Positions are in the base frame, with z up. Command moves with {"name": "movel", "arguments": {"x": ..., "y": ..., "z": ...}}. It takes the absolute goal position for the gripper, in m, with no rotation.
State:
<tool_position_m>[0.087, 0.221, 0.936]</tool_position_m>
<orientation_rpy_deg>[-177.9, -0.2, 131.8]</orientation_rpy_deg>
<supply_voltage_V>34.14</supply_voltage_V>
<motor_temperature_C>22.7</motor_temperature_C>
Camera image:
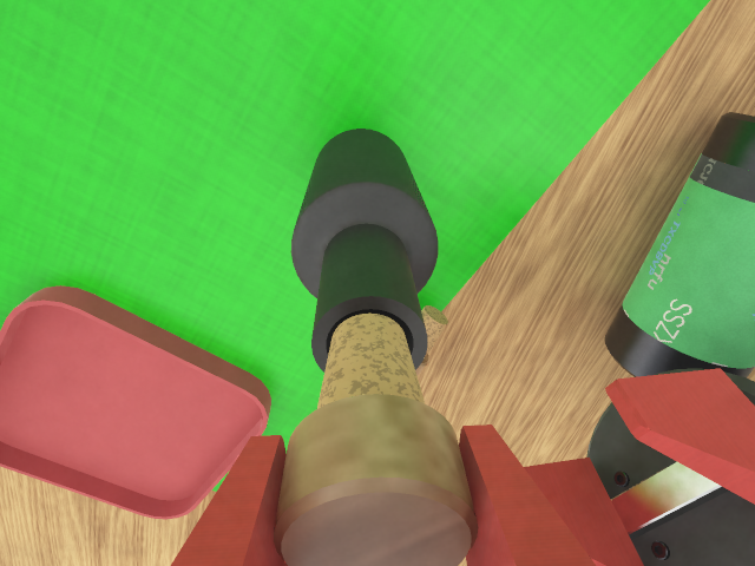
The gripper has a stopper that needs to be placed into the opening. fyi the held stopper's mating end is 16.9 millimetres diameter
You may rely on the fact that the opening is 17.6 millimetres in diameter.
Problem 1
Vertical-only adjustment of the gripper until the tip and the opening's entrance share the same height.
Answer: {"name": "movel", "arguments": {"x": 0.087, "y": 0.221, "z": 0.932}}

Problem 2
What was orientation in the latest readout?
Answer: [-177.9, -0.2, 131.8]

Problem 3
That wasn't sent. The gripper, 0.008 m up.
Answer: {"name": "movel", "arguments": {"x": 0.087, "y": 0.221, "z": 0.944}}
